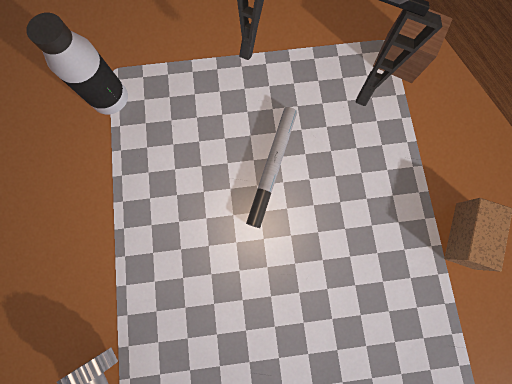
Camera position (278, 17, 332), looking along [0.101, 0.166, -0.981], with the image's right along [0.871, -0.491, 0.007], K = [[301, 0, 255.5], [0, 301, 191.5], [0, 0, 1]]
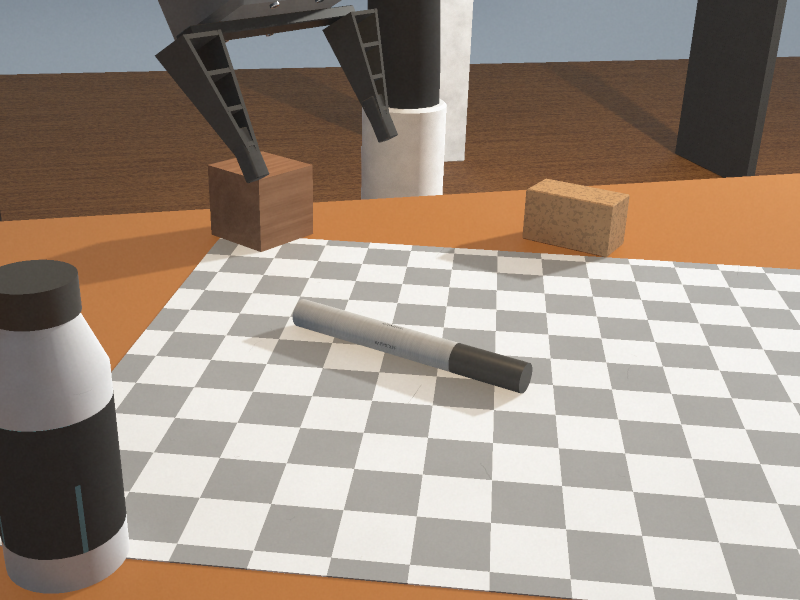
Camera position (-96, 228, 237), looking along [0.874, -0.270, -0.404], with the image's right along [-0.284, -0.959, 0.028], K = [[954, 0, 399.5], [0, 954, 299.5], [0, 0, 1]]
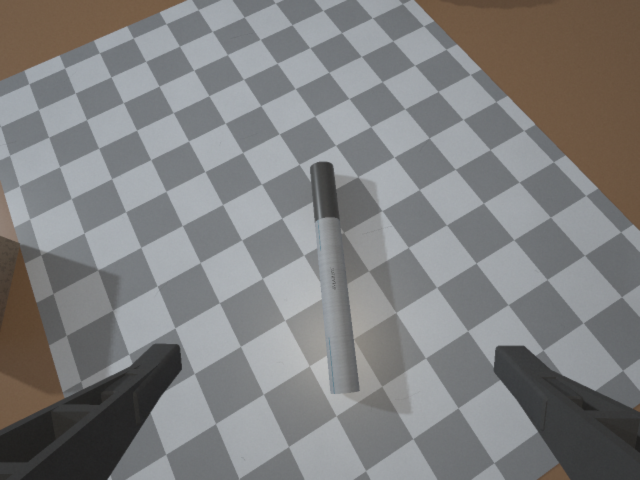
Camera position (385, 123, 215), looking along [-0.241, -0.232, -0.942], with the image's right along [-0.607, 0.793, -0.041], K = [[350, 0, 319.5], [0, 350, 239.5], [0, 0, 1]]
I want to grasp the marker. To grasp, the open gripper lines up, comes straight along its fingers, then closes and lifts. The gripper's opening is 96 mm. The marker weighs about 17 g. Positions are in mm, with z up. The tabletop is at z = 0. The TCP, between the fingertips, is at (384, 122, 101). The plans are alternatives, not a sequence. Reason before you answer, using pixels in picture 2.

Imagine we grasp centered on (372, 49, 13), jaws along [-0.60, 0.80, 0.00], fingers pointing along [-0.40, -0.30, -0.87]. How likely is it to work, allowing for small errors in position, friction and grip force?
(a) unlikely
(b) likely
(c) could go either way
Open fingertips: (407, 334) and (499, 281)
Their height above the table: 13 mm
Way in: a finger hits the marker at (395, 327).
Answer: a

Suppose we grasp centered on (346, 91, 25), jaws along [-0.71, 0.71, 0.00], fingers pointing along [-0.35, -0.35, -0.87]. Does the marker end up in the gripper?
Open fingertips: (353, 347) and (439, 283)
Their height above the table: 25 mm
Way in: clear.
Between the pads: nothing. They close 8 mm short of it.
Answer: No

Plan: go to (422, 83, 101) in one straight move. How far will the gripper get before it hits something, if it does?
Path of the gripper's tip: (328, 157) to (380, 136)
Height above the table: 101 mm to 101 mm
Nothing is in the way.
Answer: All the way

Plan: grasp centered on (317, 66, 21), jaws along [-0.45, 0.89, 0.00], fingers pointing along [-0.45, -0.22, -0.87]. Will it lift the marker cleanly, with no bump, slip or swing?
Open fingertips: (395, 365) and (524, 312)
Their height above the table: 21 mm
Way in: clear.
Between the pads: nothing. They close 4 mm short of it.
Answer: No.

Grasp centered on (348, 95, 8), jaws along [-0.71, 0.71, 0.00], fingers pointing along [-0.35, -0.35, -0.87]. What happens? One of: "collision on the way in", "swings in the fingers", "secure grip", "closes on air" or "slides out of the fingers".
Open fingertips: (346, 375) and (432, 308)
Their height above the table: 8 mm
Way in: clear.
The fingers overlap it by 11 mm from their tips.
Width at the pads: 15 mm
Once gripped, the pads press on it head-on.
Weight: about 17 g
Center of mass: (406, 343)
The pads can hold that.
Answer: secure grip
